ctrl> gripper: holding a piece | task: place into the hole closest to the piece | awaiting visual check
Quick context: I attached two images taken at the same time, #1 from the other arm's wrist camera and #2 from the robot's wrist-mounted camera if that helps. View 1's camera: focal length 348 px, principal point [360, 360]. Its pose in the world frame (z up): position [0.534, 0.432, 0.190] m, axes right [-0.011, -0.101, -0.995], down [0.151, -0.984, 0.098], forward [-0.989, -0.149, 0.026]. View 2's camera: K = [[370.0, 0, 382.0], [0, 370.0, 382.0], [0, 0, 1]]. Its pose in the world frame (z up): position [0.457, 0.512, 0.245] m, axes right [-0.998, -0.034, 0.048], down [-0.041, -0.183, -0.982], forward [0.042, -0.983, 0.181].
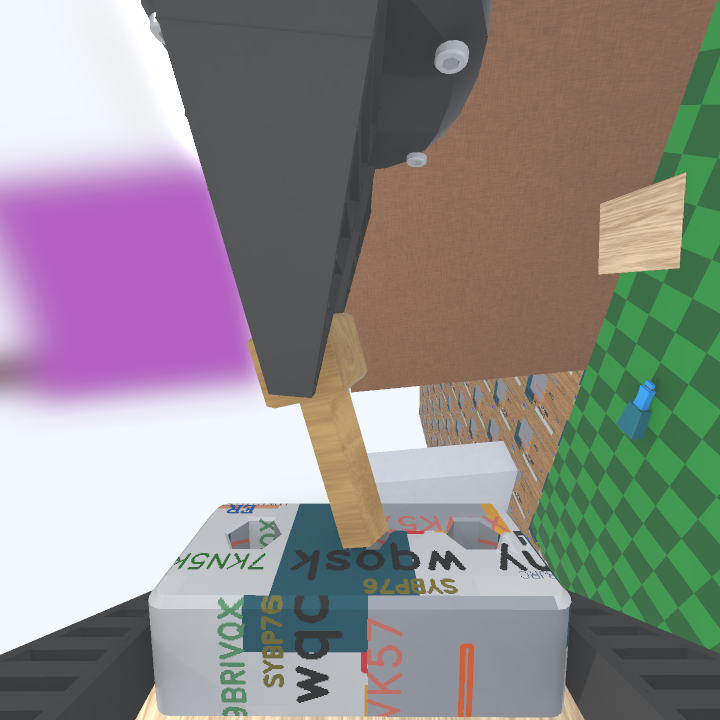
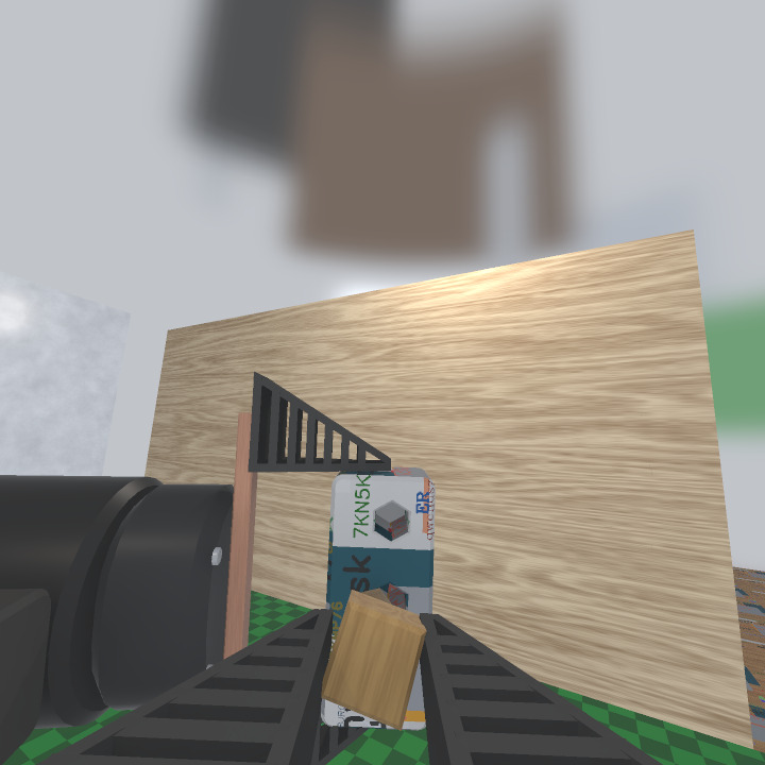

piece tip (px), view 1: [363, 531]
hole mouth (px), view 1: [364, 532]
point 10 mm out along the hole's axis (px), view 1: [364, 492]
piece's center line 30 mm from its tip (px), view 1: [326, 406]
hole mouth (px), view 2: [388, 604]
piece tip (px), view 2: [373, 608]
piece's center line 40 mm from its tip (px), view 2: [373, 649]
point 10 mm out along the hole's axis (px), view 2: [389, 621]
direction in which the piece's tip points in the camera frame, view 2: [-0.02, 0.35, 0.94]
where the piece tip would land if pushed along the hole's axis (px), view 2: [373, 603]
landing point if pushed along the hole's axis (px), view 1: [363, 545]
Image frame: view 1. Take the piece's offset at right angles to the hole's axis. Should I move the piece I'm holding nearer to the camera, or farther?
I should move it farther.
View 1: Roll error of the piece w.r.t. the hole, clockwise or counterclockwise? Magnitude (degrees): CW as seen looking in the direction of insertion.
clockwise, 17°
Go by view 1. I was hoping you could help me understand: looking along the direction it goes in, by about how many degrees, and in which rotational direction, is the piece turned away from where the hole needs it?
17° clockwise
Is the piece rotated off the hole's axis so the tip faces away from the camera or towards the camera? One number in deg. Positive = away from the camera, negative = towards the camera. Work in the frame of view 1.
-1
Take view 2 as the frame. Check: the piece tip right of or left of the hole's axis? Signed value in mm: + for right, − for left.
-5.0
